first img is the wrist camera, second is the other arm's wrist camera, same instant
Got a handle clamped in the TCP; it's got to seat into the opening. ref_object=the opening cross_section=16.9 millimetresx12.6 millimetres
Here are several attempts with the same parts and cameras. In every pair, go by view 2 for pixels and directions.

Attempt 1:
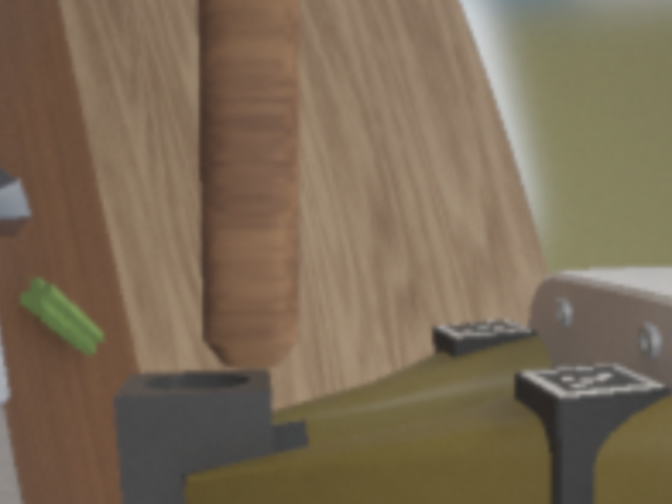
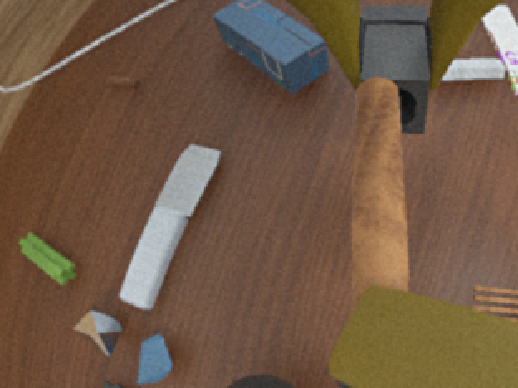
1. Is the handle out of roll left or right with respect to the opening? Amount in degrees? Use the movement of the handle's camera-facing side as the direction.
0°

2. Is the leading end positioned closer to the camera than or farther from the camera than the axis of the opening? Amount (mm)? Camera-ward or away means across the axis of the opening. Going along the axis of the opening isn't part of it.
Closer, 9 mm

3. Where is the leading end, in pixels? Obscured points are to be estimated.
[377, 90]

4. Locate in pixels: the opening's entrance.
[395, 108]

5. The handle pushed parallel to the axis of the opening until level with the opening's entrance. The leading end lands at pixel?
[377, 87]

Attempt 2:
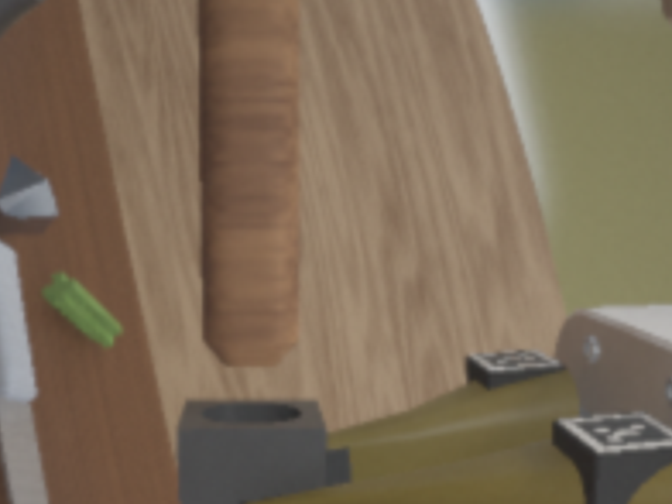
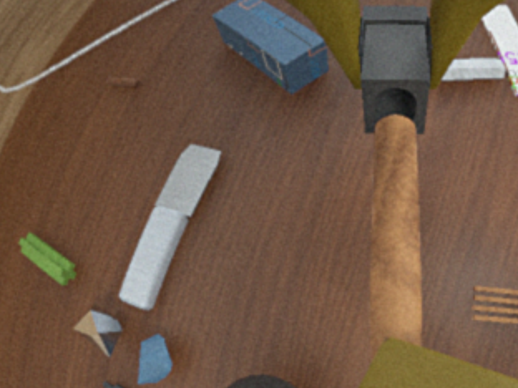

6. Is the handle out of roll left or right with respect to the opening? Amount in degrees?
0°

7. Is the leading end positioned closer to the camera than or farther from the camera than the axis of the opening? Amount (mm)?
0 mm

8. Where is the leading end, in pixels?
[395, 125]

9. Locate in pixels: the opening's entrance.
[395, 108]

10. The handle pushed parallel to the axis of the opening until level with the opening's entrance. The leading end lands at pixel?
[395, 108]

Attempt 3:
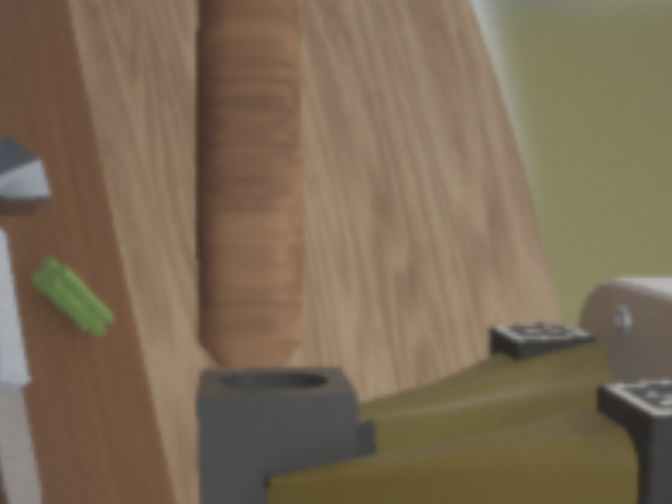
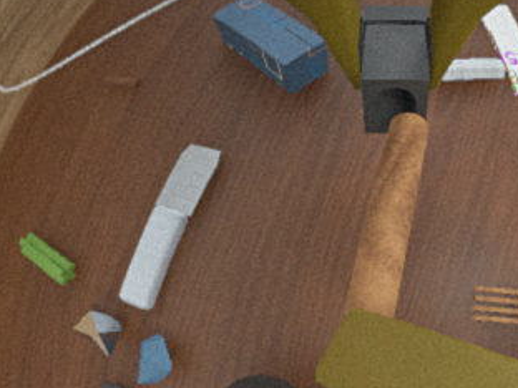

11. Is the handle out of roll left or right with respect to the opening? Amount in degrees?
Right, 1°

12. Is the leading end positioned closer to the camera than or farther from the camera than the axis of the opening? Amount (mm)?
Farther, 4 mm

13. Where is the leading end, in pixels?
[410, 123]

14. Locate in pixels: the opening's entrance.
[395, 108]

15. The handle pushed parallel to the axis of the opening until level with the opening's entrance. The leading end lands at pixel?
[410, 117]
